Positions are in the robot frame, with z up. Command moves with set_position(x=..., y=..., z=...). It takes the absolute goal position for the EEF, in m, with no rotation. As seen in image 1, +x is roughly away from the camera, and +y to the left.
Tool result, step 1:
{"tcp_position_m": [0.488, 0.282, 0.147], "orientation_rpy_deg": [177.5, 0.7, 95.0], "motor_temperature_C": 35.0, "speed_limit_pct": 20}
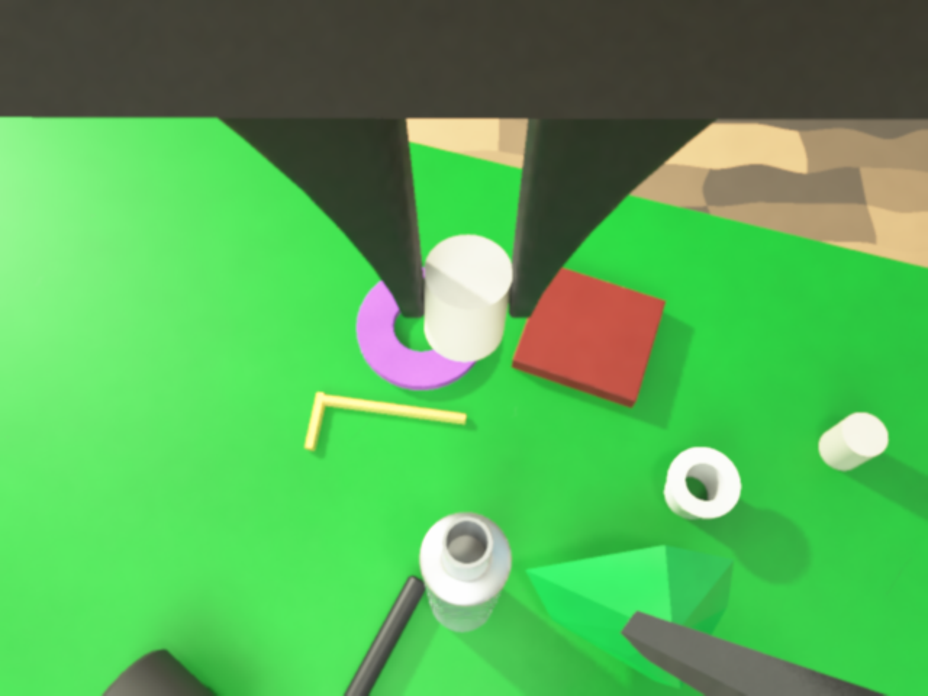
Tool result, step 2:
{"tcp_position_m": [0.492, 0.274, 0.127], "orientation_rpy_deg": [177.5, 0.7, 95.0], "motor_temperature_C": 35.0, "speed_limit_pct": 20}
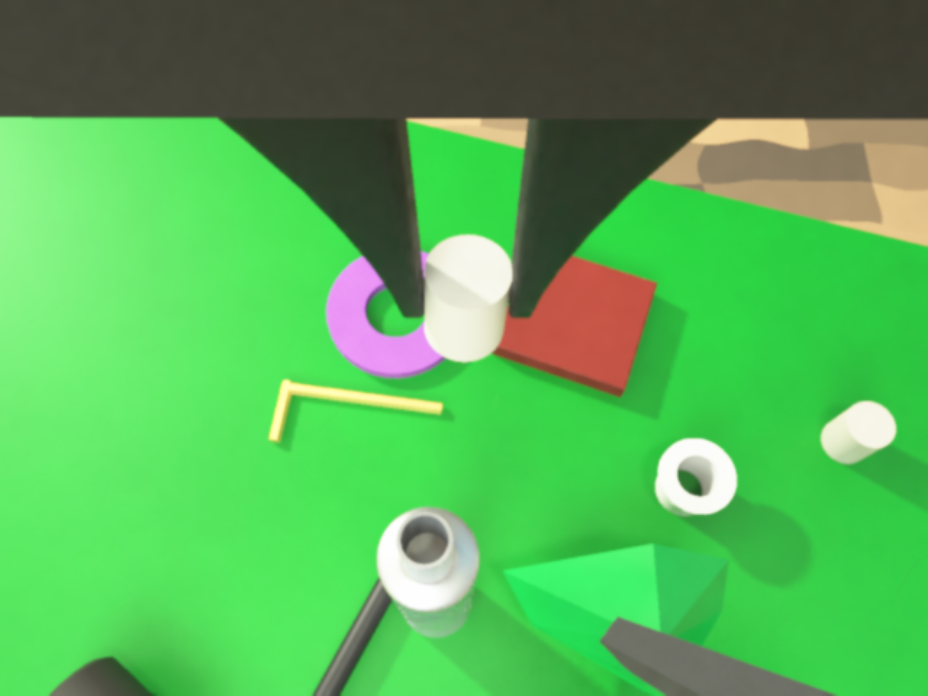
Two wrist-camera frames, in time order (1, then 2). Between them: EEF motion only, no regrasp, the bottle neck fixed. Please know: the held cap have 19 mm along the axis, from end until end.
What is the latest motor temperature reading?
35.0 C
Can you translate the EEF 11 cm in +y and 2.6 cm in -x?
set_position(x=0.466, y=0.384, z=0.127)
